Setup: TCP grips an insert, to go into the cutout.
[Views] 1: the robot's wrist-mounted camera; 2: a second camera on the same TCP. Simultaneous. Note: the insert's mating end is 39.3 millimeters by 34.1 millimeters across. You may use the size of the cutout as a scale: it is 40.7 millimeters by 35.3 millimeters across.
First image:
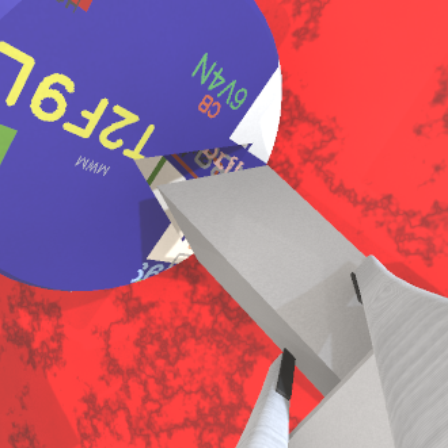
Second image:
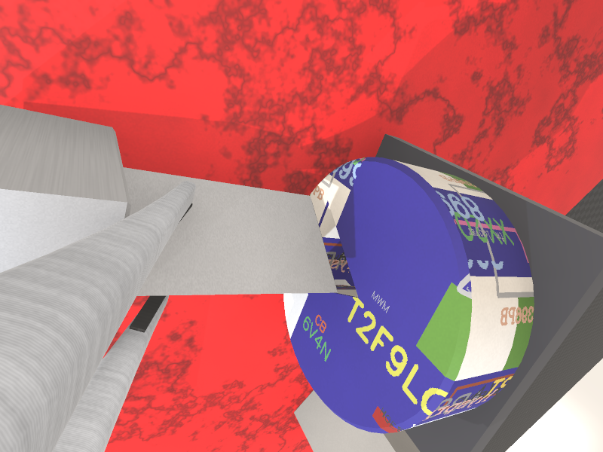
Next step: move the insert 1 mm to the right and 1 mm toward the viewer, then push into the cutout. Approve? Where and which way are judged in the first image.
Yes. It's already straight, so go ahead.

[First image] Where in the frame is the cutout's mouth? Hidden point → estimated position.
[193, 185]

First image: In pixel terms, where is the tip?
[208, 204]

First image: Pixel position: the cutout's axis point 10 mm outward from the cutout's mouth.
[214, 205]

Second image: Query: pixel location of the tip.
[308, 255]

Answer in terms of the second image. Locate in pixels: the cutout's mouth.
[324, 260]

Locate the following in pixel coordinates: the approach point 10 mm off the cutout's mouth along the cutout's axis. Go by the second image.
[303, 259]

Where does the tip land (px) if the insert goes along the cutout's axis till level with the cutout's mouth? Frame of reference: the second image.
[324, 256]

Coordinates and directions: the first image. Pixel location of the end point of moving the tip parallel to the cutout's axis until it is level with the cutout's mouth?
[193, 189]
